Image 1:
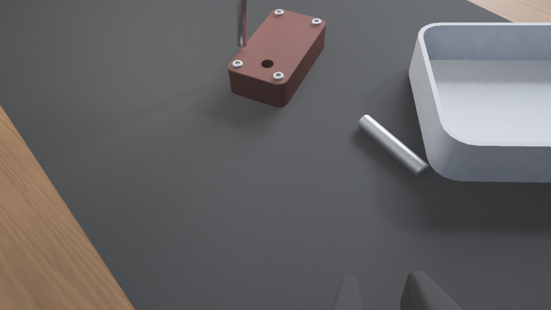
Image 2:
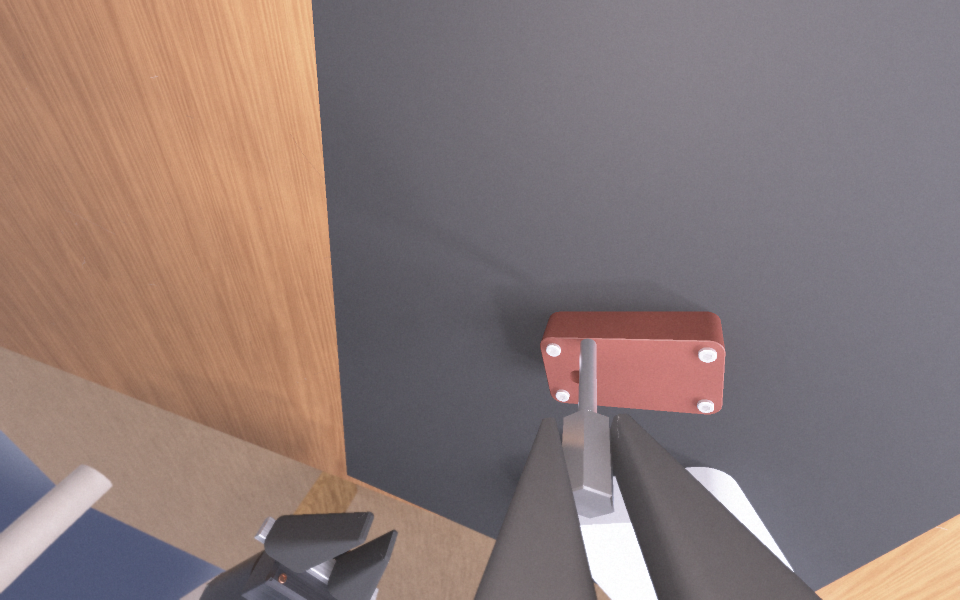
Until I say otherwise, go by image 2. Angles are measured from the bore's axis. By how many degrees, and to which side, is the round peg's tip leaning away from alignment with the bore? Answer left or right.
8 degrees, left
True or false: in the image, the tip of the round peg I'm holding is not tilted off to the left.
False
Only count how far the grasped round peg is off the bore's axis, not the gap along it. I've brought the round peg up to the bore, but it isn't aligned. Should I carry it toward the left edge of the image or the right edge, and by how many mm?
The left edge, 1.0 mm
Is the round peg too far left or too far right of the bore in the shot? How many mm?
Right, 1.0 mm
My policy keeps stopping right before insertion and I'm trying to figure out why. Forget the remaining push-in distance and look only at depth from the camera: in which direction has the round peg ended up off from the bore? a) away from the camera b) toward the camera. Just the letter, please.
b
